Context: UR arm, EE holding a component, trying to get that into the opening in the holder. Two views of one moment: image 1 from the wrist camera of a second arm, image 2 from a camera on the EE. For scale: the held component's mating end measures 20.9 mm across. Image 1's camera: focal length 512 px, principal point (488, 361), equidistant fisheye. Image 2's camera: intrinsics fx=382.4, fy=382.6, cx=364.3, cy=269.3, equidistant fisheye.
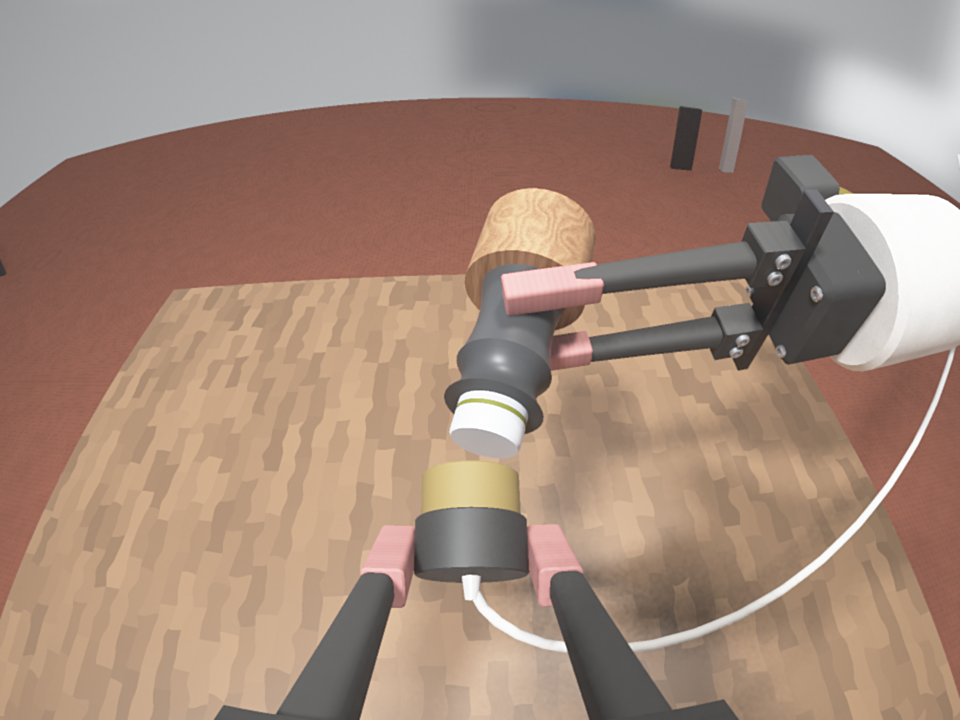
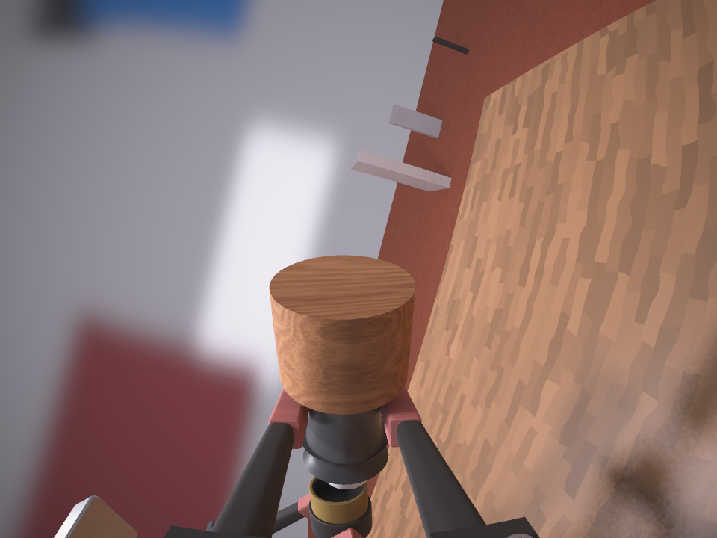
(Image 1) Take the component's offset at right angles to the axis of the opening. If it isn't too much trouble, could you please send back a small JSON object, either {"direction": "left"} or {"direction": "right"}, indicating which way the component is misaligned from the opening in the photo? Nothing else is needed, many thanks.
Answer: {"direction": "right"}
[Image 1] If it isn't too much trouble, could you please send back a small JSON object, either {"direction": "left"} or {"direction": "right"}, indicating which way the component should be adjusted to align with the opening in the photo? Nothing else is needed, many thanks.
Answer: {"direction": "left"}
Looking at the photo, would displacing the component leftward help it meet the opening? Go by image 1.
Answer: Yes
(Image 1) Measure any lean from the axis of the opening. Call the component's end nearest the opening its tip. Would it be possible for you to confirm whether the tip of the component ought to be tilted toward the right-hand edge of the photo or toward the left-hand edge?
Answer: It ought to be tilted toward the right-hand edge.
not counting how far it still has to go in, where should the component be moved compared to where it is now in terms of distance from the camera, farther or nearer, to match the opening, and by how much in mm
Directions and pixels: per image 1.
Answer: nearer, 4 mm
